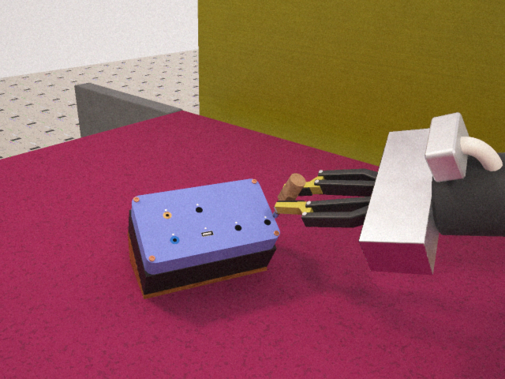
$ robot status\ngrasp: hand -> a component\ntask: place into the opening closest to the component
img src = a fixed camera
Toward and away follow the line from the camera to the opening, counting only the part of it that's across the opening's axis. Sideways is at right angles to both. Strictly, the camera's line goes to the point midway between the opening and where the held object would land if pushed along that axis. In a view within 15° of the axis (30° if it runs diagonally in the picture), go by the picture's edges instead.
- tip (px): (275, 215)
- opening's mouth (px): (267, 222)
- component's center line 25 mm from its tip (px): (283, 202)
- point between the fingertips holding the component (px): (281, 198)
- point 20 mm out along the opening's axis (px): (272, 212)
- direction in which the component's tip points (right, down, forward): [-0.33, 0.62, 0.71]
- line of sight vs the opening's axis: 36 degrees
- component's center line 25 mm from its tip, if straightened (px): (281, 203)
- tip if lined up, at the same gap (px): (269, 218)
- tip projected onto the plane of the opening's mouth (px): (273, 219)
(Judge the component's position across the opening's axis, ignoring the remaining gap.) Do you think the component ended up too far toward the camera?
No
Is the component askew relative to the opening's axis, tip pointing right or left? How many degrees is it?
5 degrees left
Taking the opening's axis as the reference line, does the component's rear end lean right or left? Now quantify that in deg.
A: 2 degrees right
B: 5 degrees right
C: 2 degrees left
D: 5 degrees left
B
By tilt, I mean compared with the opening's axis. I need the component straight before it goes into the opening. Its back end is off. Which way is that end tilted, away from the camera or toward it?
Away from the camera.
